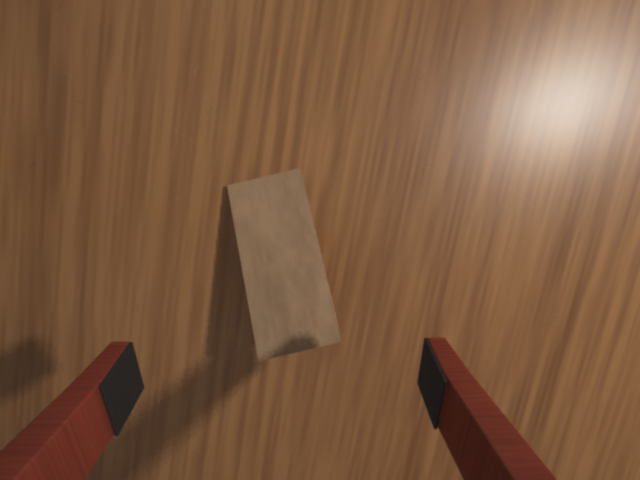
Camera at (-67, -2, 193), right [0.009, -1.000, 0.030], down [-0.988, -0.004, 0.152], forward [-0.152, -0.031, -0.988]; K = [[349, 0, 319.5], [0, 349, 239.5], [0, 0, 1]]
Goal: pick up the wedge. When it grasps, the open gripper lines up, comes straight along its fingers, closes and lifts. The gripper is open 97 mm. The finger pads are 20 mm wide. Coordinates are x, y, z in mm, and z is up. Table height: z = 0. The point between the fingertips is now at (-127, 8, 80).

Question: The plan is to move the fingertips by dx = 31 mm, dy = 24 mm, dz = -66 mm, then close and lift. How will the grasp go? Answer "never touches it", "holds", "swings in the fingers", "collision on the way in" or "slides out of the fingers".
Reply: holds

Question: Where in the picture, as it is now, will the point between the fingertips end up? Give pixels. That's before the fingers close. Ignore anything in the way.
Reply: (243, 244)
